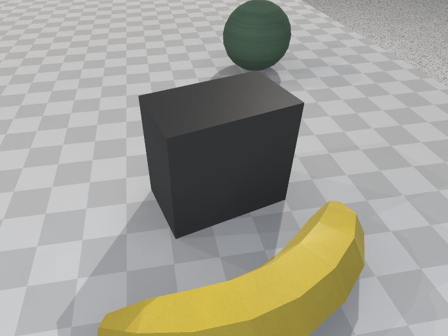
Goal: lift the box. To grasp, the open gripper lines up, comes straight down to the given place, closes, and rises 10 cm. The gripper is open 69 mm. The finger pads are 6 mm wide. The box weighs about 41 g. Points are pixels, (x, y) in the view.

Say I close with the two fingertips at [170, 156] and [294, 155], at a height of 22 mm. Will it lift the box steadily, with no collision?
No.
